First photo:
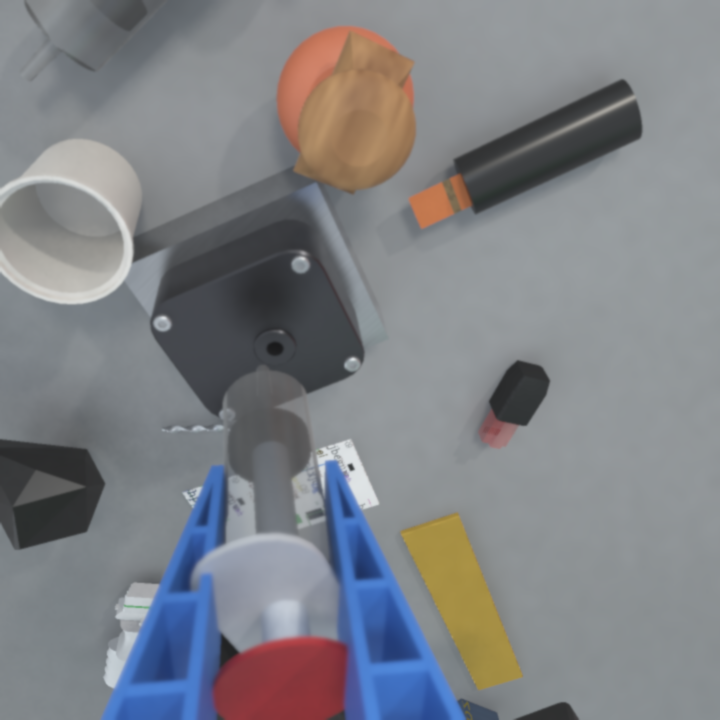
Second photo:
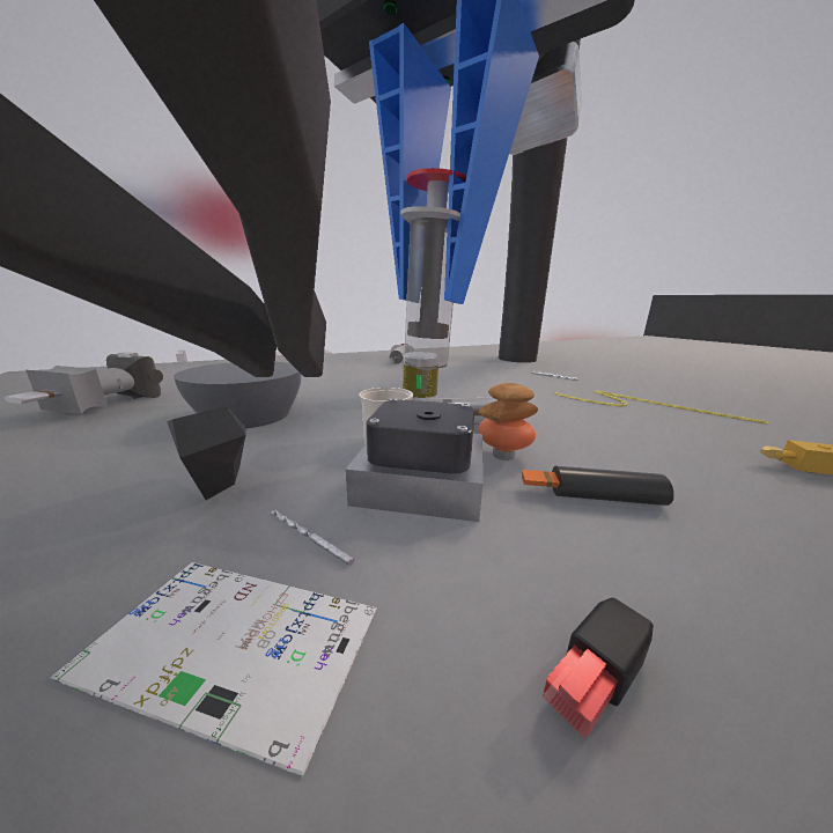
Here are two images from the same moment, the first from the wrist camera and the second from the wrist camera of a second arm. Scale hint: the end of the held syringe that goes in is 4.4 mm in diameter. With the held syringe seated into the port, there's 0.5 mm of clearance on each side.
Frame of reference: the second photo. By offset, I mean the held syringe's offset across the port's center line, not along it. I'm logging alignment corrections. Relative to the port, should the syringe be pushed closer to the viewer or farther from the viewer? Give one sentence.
It should be pushed closer to the viewer.
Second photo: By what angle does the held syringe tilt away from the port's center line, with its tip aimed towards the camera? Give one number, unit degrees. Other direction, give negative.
-1
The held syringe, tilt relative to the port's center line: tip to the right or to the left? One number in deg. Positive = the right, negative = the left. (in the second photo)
-2
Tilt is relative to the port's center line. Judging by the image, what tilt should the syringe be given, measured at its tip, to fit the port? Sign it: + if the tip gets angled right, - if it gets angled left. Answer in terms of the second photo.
2°
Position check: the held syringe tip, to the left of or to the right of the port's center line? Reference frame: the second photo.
left
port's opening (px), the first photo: (275, 348)
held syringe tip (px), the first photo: (262, 369)
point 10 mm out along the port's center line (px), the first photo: (275, 368)
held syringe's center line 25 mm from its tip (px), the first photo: (267, 426)
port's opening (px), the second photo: (428, 413)
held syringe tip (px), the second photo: (423, 393)
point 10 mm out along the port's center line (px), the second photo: (429, 395)
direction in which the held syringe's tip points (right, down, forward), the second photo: [-0.07, 0.93, 0.36]
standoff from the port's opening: 10.6 mm
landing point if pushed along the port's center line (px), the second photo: (423, 411)
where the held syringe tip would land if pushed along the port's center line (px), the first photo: (262, 349)
